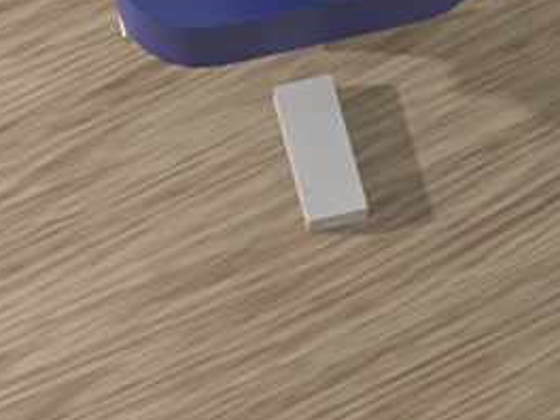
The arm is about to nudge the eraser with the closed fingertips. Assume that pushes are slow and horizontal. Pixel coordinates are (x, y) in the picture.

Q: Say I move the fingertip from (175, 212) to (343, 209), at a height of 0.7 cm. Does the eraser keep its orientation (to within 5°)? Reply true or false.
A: false
